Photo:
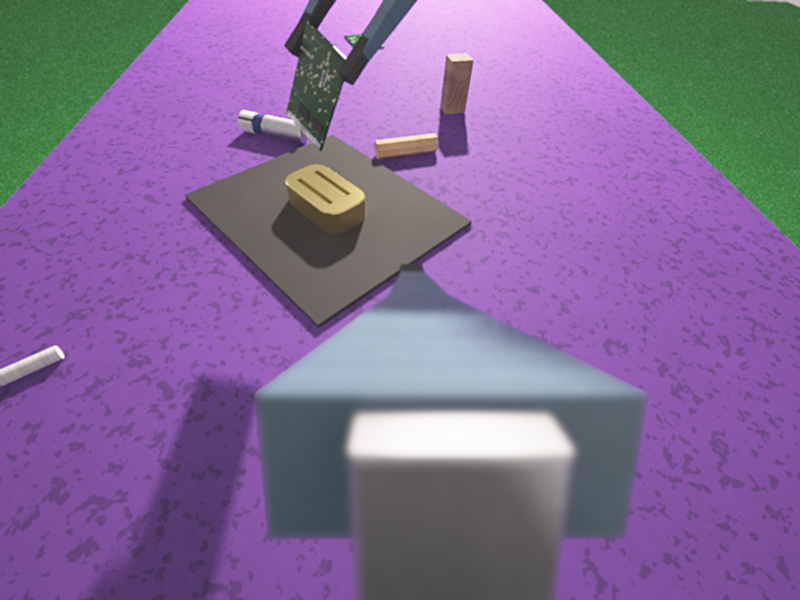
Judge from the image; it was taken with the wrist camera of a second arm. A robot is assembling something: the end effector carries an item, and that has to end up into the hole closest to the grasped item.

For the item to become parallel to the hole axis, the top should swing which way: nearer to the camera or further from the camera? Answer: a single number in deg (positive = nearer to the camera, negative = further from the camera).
-6

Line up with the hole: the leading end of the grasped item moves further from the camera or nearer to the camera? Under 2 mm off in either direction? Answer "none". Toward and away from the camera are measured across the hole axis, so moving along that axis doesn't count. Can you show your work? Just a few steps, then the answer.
Bottom at [303, 132], hole at [314, 190]
Gap along the axis ≈ 46.1 mm
Pushed straight in, it lands at [312, 191]
Its miss has a component of 0.8 px nearer to the camera
Scale that way ≈ 0.8 px/mm
Offset = 0.8 / 0.8 = 1.0 mm
=> none

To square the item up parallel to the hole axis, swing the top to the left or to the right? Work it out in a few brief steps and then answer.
Bottom at [303, 132]
50 mm back along its center line: [324, 54]
If it were straight, that would be at [290, 45]
The difference has a component of 32.5 px to the right
At about 1.81 px/mm, that's 32.5 / 1.81 = 18.0 mm
Its top leans asin(18.0 / 50) = 21° that way, so its bottom points to the left
=> left

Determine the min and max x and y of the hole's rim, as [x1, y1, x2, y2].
[296, 178, 333, 204]

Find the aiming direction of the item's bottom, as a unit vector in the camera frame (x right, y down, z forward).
[-0.41, 0.58, 0.71]
